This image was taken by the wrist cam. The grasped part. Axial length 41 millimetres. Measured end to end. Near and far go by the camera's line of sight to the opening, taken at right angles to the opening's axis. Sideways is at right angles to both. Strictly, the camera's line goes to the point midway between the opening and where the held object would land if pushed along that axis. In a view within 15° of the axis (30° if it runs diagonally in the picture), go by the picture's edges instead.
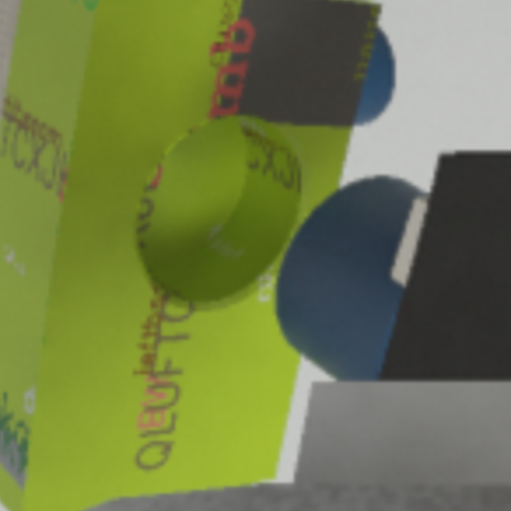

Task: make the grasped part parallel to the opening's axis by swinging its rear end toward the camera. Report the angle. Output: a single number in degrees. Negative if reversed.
+6
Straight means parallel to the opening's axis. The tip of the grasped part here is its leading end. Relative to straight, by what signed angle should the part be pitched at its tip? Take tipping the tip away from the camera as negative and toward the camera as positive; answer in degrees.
-6°
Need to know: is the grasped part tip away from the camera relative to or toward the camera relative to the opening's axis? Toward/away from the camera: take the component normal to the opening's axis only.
toward
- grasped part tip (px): (348, 264)
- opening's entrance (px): (226, 213)
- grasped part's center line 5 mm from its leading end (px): (376, 282)
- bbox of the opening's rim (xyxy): [140, 118, 304, 305]
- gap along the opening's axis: 28.2 mm
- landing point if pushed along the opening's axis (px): (221, 190)
